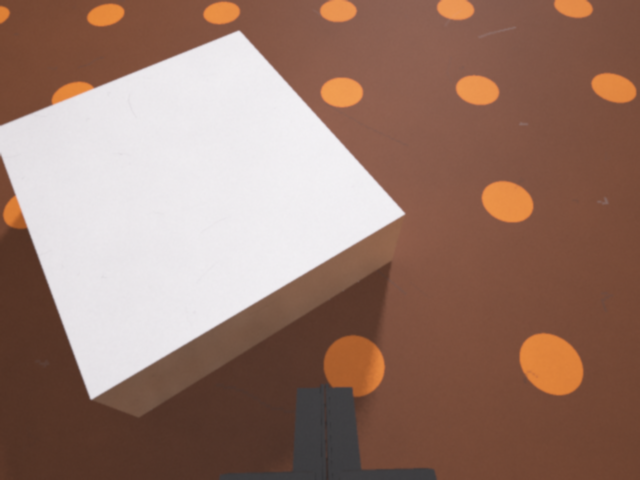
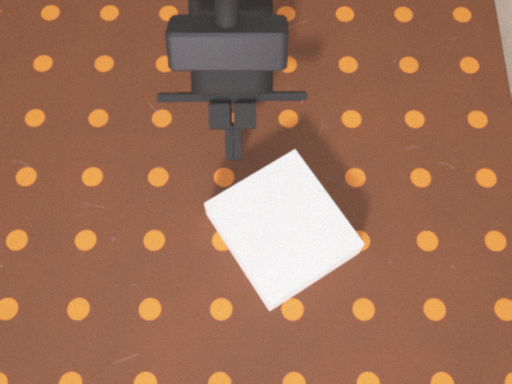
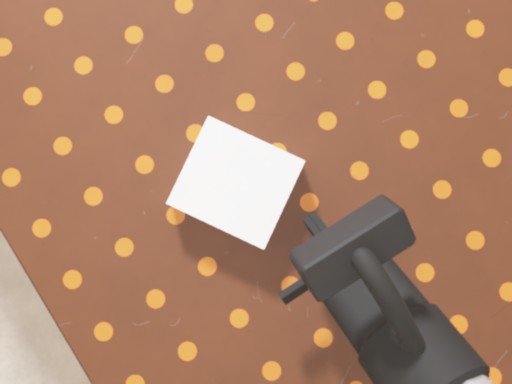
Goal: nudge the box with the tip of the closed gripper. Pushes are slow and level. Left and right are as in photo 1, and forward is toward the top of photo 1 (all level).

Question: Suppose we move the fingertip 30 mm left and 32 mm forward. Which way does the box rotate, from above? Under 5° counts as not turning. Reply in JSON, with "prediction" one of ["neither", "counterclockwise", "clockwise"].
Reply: {"prediction": "clockwise"}

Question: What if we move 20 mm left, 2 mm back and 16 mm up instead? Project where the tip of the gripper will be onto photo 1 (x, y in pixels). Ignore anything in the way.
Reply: [216, 404]
